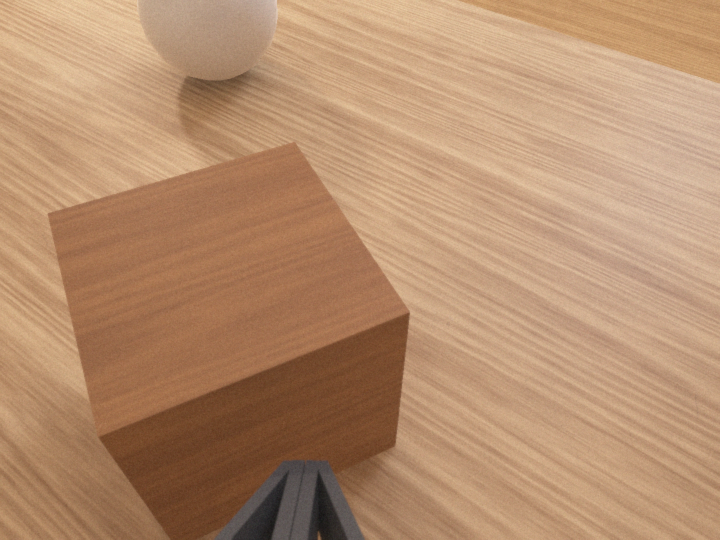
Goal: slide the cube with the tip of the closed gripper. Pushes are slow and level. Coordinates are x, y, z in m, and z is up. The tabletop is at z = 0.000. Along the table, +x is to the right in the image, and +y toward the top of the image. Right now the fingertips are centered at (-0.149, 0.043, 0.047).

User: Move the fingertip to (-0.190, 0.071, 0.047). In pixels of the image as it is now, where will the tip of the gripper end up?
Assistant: (129, 361)

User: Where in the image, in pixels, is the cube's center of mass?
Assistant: (237, 340)

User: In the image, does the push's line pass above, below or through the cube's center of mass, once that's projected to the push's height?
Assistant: Below it

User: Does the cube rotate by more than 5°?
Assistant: Yes.
